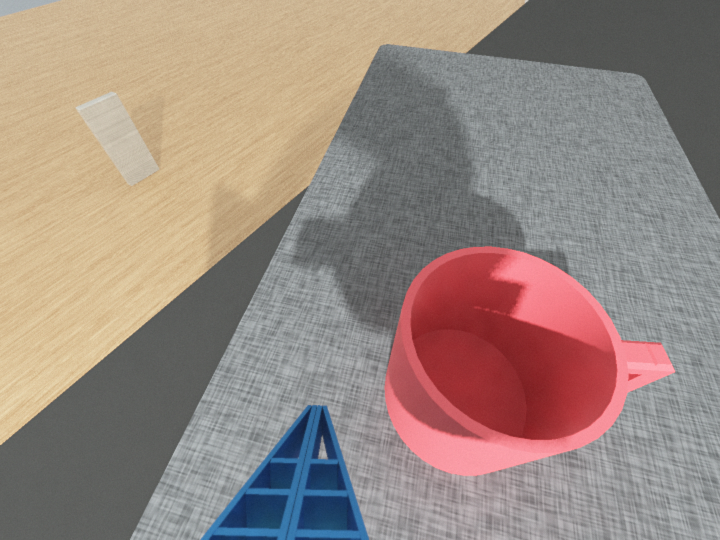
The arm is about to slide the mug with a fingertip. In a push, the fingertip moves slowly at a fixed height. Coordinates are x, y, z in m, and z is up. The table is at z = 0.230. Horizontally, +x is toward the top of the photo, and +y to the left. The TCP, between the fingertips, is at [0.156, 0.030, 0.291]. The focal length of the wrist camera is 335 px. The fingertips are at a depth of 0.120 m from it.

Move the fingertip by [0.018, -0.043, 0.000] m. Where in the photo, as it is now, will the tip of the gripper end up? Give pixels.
[429, 371]

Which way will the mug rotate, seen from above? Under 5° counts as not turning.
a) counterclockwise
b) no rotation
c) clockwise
b

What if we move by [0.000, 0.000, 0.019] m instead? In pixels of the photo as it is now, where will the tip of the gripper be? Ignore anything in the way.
[312, 407]

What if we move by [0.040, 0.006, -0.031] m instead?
[317, 348]

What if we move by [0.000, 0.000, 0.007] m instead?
[315, 415]

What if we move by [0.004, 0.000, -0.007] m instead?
[319, 412]
